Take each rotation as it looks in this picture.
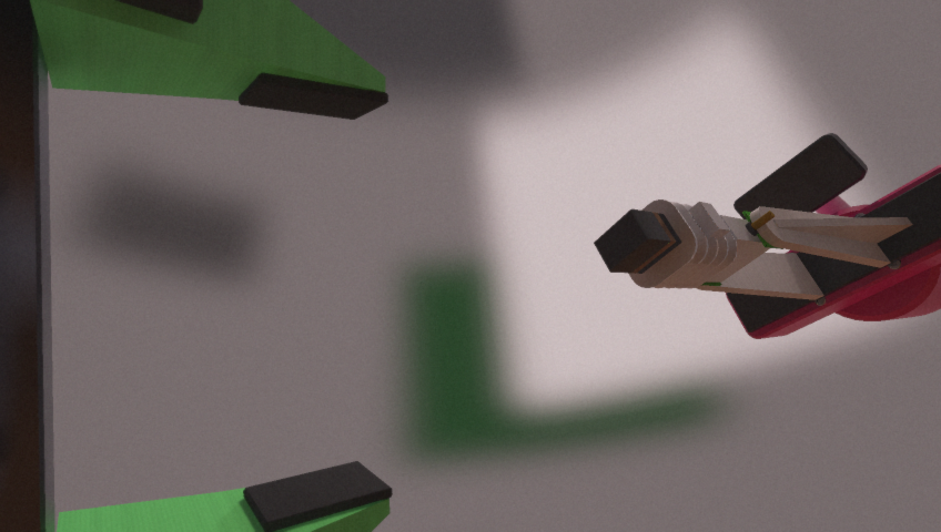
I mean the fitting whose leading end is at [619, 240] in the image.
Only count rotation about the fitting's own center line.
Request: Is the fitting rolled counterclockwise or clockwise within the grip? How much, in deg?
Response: Counterclockwise, 4.2 degrees

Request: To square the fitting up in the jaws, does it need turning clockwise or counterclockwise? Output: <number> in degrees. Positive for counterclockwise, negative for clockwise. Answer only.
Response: -4.2
